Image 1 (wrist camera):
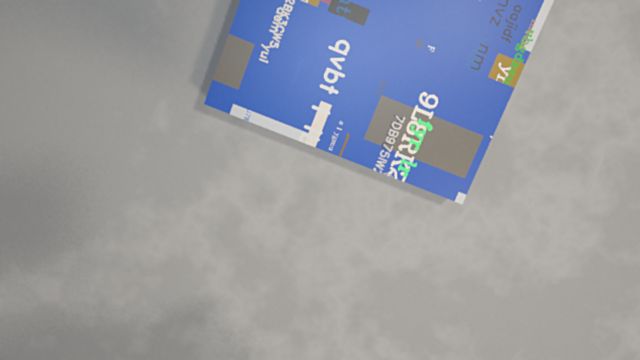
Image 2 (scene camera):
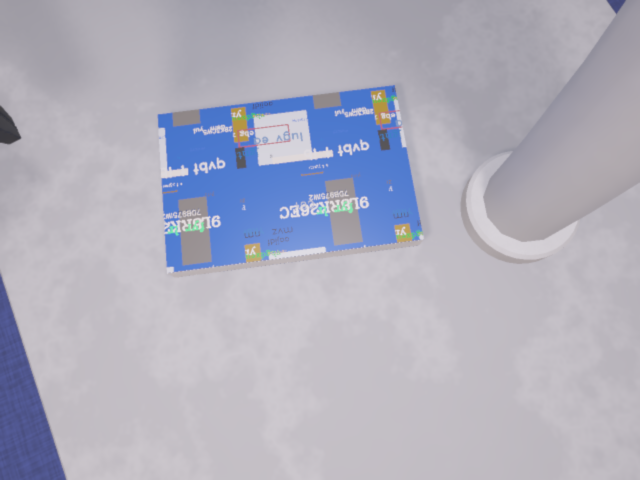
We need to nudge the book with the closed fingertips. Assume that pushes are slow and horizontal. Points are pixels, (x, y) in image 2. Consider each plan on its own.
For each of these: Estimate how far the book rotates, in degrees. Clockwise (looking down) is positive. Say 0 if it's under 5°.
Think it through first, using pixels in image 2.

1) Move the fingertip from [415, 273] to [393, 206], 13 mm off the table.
Center of mass: [287, 179]
Looking along the push, its line passes 76 mm right of the center of mass.
Pushing on the right turns it counterclockwise.
Answer: -15

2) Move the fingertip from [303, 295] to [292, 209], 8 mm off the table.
Center of mass: [287, 179]
Looking along the push, its line passes 1 mm right of the center of mass.
That leaves almost no lever to turn it.
Answer: 0

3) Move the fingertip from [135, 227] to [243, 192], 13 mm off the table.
Center of mass: [287, 179]
The line of the push goes through the center of mass.
That leaves almost no lever to turn it.
Answer: 0
